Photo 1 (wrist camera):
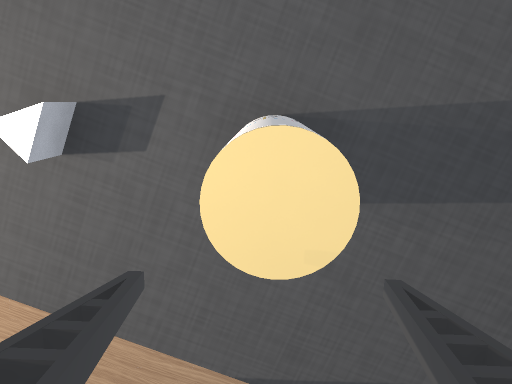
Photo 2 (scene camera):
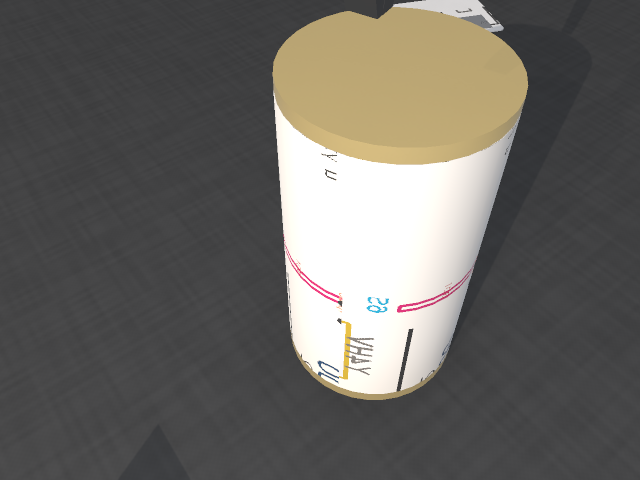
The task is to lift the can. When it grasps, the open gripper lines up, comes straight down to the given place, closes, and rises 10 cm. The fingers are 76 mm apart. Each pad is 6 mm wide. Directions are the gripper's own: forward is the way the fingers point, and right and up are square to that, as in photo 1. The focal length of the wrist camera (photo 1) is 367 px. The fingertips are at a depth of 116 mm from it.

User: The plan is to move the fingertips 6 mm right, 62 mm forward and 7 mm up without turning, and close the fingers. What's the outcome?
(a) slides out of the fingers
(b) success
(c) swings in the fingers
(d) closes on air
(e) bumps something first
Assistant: b

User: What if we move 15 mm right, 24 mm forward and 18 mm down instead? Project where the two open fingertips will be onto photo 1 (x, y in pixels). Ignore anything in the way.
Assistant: (203, 292) and (397, 299)

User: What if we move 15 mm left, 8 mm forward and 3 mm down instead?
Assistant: (108, 275) and (331, 282)

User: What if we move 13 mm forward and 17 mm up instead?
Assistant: (154, 215) and (377, 222)

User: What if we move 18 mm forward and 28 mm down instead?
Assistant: (163, 325) and (361, 332)

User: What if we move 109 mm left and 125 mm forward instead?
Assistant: (42, 185) and (156, 188)

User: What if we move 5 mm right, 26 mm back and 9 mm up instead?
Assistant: (129, 295) and (441, 306)

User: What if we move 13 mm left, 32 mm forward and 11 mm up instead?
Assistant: (136, 216) and (328, 222)
